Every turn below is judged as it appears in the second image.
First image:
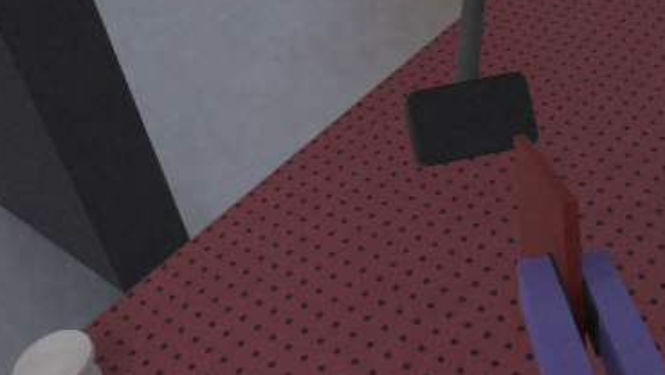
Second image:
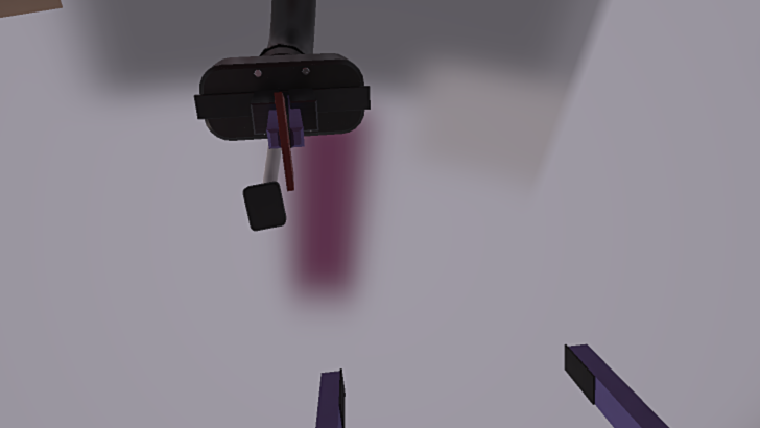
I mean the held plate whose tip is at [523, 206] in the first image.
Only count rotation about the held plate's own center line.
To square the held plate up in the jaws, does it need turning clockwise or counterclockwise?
Clockwise
